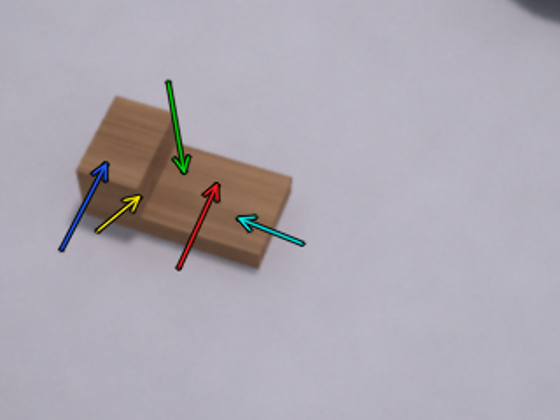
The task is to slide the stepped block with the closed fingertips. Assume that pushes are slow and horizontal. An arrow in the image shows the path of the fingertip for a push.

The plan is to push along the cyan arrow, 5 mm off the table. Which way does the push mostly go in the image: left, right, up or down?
left

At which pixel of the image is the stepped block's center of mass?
(165, 181)

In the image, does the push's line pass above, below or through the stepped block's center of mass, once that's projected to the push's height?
Through it

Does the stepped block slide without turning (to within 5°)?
Yes
